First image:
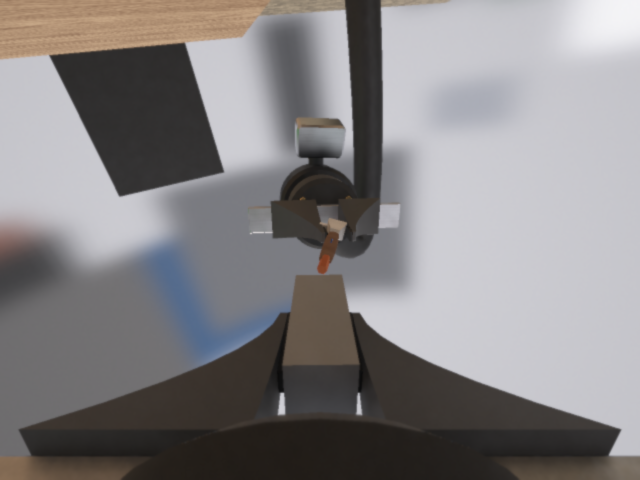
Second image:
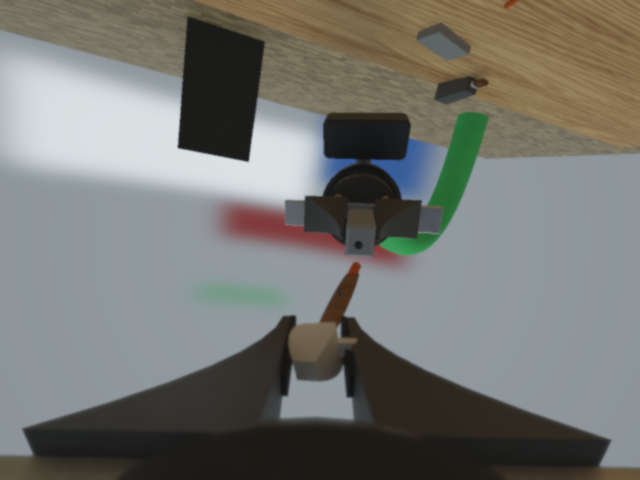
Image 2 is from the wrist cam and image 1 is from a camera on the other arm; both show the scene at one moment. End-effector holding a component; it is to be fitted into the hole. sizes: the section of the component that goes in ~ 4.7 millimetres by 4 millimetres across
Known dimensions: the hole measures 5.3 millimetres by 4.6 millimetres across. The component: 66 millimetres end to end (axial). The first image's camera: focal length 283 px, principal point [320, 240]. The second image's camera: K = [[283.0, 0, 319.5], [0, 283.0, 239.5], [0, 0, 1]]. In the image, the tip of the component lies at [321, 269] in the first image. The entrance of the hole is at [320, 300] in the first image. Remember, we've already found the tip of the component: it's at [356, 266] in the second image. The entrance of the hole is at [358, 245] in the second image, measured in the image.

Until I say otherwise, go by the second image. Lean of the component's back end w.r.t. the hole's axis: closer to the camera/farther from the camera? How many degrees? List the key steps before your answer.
Tip at [356, 266]
50 mm back along its center line: [325, 330]
If it were straight, that would be at [354, 337]
The difference has a component of 3.0 px closer to the camera
At about 3.0 px/mm, that's 3.0 / 3.0 = 1.0 mm
Its back end leans asin(1.0 / 50) = 1° that way, so its tip points farther from the camera
Answer: Closer, 1°
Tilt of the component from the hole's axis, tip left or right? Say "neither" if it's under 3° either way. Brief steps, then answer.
Tip at [356, 266]
50 mm back along its center line: [325, 330]
If it were straight, that would be at [354, 337]
The difference has a component of 29.6 px left
At about 3.54 px/mm, that's 29.6 / 3.54 = 8.4 mm
Its back end leans asin(8.4 / 50) = 10° that way, so its tip points right
Answer: Right
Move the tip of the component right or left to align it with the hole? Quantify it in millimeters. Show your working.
Tip at [356, 266], hole at [358, 245]
Gap along the axis ≈ 26.2 mm
Pushed straight in, it lands at [356, 246]
Its miss has a component of 1.8 px left
Scale that way ≈ 1.89 px/mm
Offset = 1.8 / 1.89 = 1.0 mm
Answer: Right, 1.0 mm
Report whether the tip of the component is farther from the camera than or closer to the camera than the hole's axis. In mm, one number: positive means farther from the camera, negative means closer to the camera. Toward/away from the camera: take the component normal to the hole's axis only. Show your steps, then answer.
The second image: tip at [356, 266], hole at [358, 245]
The first image: tip at [321, 269], hole at [320, 300]
Let g be the gap along the axis, d the offset away from the second image's camera, and s the offset to the right in the second image
s ≈ -0.9 mm
In the second image it looks 9.4 mm out along the axis: 0.33 g + 0.94 d + 0.01 s = 9.4
In the first image it looks 13.0 mm out along the axis: 0.52 g - 0.85 d + 0.06 s = 13.0
Solving: g = 26.3 mm, d = 0.8 mm
Answer: +0.8
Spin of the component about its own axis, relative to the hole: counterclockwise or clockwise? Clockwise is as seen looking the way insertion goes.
Counterclockwise
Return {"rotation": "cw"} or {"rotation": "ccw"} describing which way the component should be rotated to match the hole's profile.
{"rotation": "cw"}
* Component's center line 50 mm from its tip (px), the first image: [334, 233]
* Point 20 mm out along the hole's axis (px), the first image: [320, 274]
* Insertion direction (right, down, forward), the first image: [0.01, 0.33, -0.94]
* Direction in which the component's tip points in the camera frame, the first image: [-0.15, 0.34, -0.93]
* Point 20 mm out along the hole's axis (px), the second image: [358, 259]
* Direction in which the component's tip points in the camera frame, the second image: [0.29, -0.28, 0.91]
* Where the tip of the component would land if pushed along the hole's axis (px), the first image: [323, 302]
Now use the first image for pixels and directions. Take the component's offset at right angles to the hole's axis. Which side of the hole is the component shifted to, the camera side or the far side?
The far side, 0.9 mm.
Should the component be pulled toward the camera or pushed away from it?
pulled
